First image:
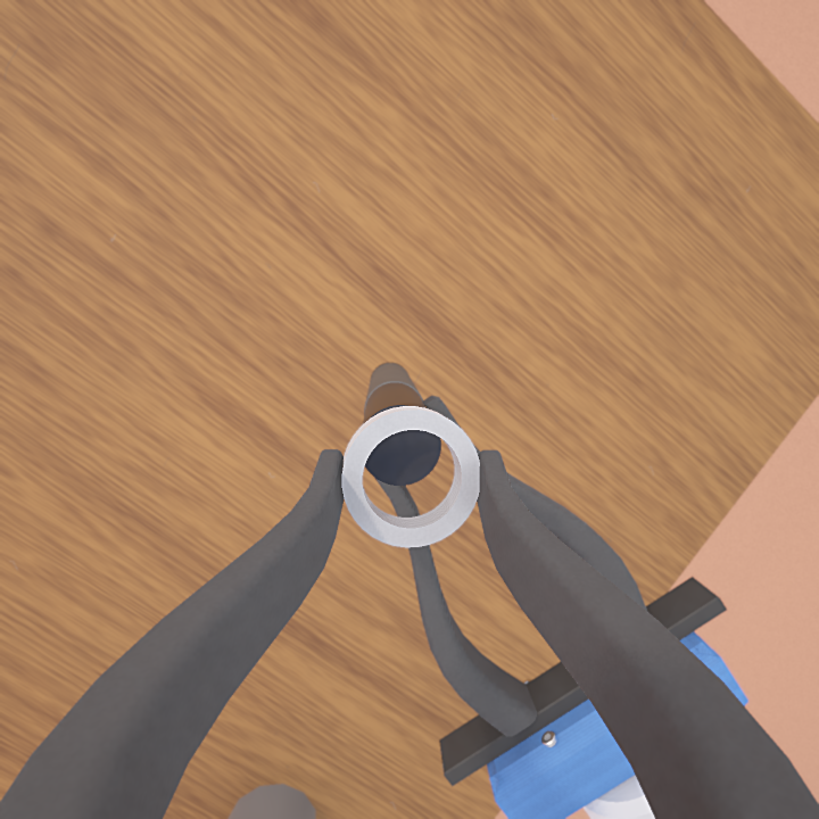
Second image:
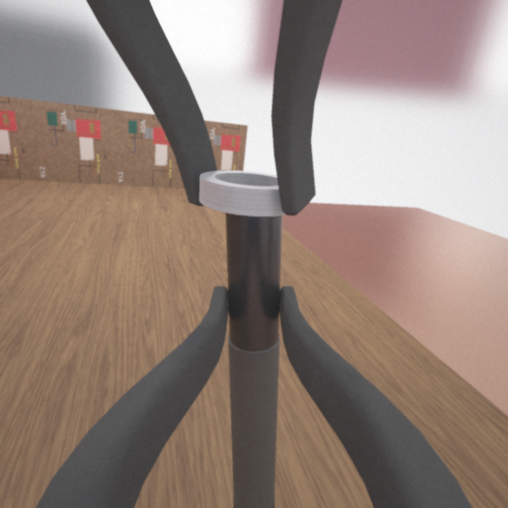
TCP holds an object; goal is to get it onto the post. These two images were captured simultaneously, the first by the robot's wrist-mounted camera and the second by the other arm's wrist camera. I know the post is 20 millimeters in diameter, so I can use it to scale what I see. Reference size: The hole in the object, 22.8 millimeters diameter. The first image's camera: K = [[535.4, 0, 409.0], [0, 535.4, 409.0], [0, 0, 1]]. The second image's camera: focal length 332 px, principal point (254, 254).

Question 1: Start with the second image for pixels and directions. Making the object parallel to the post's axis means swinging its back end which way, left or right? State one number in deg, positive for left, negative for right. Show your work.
Leading end at (248, 203)
10 mm back along its center line: (250, 172)
If it were straight, that would be at (248, 172)
The difference has a component of 2.7 px right
At about 3.15 px/mm, that's 2.7 / 3.15 = 0.9 mm
Its back end leans asin(0.9 / 10) = 5° that way, so its leading end points left
Final answer: +5

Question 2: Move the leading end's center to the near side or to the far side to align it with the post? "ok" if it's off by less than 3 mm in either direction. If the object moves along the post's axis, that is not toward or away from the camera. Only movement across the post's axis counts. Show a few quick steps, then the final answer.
The second image: leading end at (248, 203), post at (254, 203)
The first image: leading end at (408, 471), post at (400, 445)
Let g be the gap along the axis, d the offset away from the second image's camera, and s the offset to the right in the second image
s ≈ -1.9 mm
In the second image it looks 0.1 mm out along the axis: 0.98 g + 0.22 d = 0.1
In the first image it looks 6.4 mm out along the axis: 0.22 g - 0.88 d - 0.43 s = 6.4
Solving: g = 1.4 mm, d = -6.0 mm
Final answer: Far side

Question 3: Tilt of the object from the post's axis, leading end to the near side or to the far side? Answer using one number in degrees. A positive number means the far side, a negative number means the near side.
+1

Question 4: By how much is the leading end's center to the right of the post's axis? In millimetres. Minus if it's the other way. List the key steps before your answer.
Leading end at (248, 203), post at (254, 203)
Gap along the axis ≈ 1.5 mm
Pushed straight on, it lands at (248, 207)
Its miss has a component of 5.6 px left
Scale that way ≈ 2.95 px/mm
Offset = 5.6 / 2.95 = 1.9 mm
Final answer: -1.9
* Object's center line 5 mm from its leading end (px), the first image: (410, 476)
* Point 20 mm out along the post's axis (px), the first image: (403, 466)
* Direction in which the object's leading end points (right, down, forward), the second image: [-0.09, 0.92, 0.38]
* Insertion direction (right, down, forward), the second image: [0.00, 0.93, 0.36]
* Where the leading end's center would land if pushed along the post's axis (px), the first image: (407, 470)

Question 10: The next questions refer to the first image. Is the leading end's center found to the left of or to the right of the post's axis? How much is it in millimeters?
1.8 mm right
